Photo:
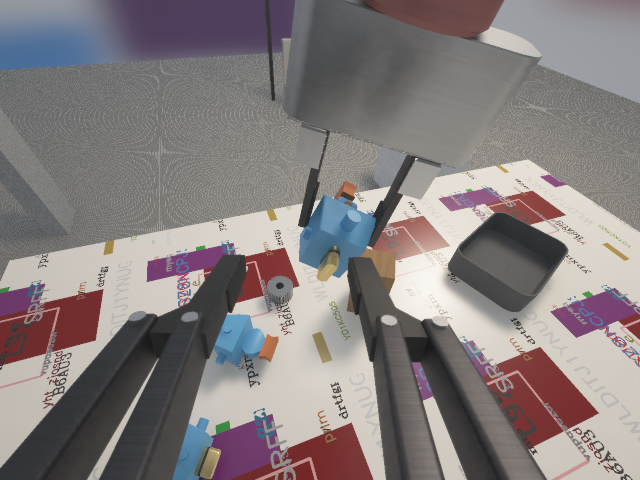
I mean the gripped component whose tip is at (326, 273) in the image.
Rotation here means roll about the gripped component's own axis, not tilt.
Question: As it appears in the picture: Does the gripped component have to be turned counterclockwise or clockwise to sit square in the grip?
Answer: Counterclockwise
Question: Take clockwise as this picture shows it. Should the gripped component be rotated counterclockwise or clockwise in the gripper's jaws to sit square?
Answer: Counterclockwise
